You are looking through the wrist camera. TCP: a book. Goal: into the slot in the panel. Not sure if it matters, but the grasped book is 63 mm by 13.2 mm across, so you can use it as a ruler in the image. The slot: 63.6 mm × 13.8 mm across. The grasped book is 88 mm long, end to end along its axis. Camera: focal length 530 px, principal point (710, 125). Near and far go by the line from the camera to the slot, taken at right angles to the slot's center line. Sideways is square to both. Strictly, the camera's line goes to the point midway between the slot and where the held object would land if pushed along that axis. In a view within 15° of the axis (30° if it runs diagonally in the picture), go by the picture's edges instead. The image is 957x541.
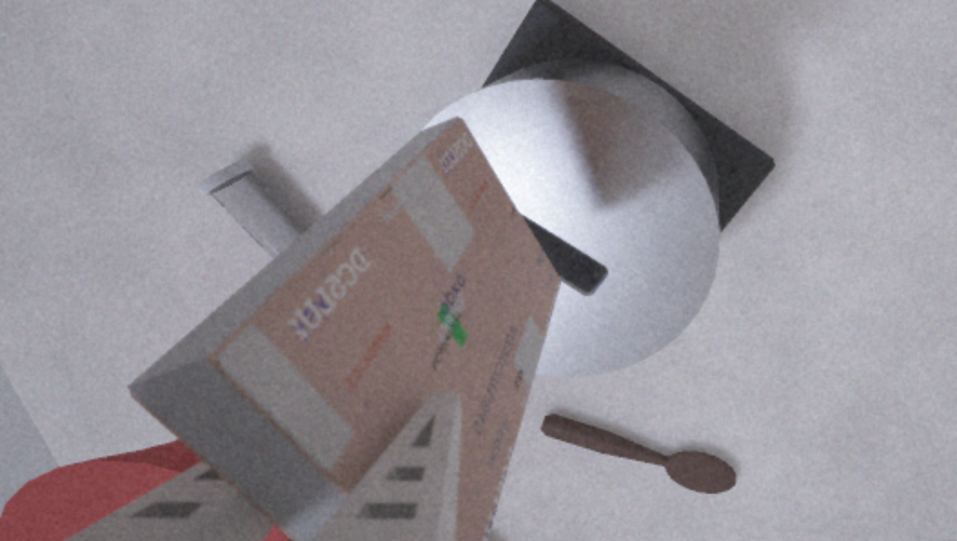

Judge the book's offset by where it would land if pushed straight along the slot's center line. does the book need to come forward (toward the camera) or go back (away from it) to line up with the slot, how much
back, 23.0 mm
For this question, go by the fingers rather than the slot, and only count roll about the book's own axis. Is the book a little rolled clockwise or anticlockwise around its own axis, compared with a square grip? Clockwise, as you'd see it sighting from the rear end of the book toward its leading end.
anticlockwise
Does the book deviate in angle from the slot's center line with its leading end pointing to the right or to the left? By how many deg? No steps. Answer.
7 degrees left
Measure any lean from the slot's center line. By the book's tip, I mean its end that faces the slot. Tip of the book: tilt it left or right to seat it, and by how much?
Right by 7°
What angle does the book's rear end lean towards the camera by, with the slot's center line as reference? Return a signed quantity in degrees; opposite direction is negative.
-1
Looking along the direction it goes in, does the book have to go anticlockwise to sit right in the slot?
Yes
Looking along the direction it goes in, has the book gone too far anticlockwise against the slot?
No
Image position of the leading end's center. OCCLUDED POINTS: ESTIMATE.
(496, 212)
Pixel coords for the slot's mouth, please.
(527, 239)
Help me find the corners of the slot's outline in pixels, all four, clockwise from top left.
(461, 178), (608, 270), (588, 296), (443, 206)
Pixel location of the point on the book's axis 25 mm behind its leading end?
(467, 262)
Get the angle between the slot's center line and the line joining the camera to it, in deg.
34
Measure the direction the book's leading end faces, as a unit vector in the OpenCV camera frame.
[-0.08, -0.36, 0.93]
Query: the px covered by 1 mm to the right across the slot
2.7
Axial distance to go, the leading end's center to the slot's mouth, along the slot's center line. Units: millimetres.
32.3 mm
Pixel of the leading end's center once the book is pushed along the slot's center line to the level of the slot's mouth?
(532, 173)
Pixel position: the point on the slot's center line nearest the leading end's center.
(492, 288)
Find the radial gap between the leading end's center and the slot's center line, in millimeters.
26.6
